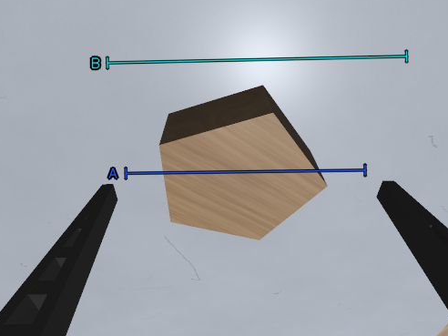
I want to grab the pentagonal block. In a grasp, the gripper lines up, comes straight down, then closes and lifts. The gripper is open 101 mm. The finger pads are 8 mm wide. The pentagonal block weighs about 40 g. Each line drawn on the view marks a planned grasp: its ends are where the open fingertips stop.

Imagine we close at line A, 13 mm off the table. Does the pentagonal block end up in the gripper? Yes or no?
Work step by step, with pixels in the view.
Open fingertips: (125, 173) and (365, 170)
Way in: clear.
The fingers overlap it by 9 mm from their tips.
Width at the pads: 63 mm
Once gripped, the pads press on it head-on.
Weight: about 40 g
Center of mass: (235, 167), 3 mm horizontally from the middle of where it's gripped
The pads can hold that.
Answer: Yes
